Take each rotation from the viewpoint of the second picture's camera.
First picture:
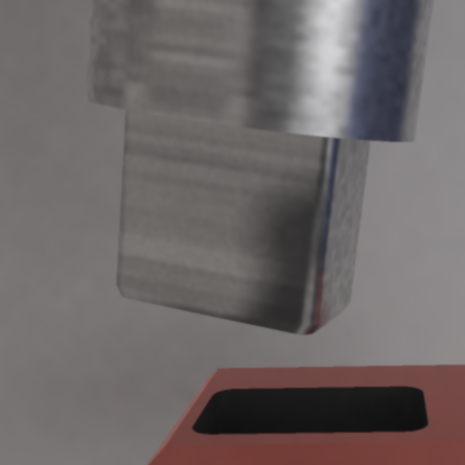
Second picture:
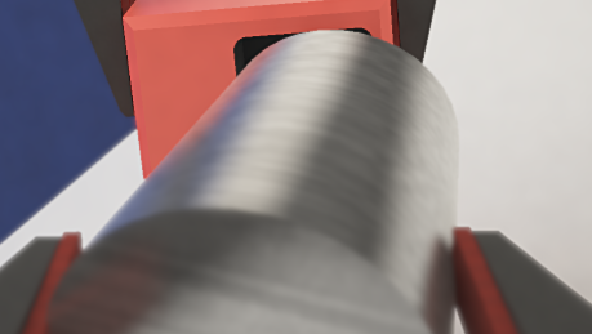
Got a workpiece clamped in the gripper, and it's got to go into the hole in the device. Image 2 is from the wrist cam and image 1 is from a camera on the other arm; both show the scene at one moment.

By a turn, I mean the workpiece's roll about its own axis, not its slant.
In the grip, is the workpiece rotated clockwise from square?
yes
